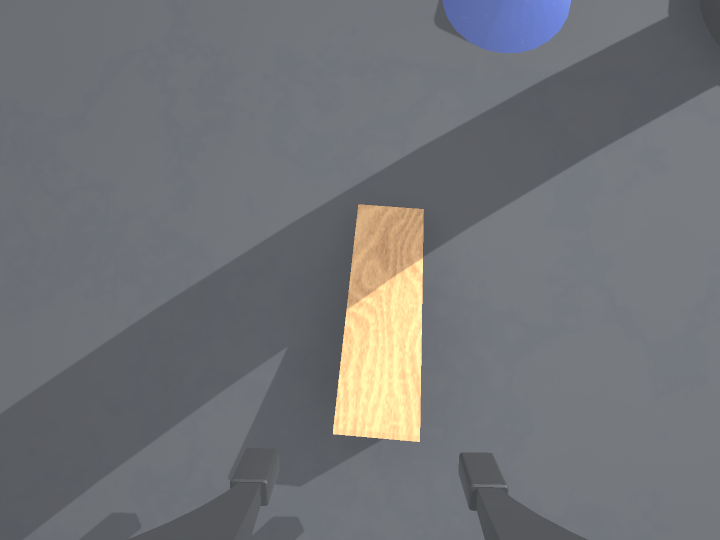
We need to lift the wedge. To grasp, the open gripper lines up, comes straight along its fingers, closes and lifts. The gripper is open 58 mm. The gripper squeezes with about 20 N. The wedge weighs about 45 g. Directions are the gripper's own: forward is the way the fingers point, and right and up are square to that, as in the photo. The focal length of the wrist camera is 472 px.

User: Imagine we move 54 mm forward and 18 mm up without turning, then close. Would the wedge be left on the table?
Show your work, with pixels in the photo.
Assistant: Open fingertips: (302, 350) and (437, 352)
Their height above the table: 17 mm
Way in: clear.
The fingers overlap it by 21 mm from their tips.
Width at the pads: 32 mm
Once gripped, the pads press on it head-on.
Weight: about 45 g
Center of mass: (381, 341)
The pads can hold that.
Answer: No
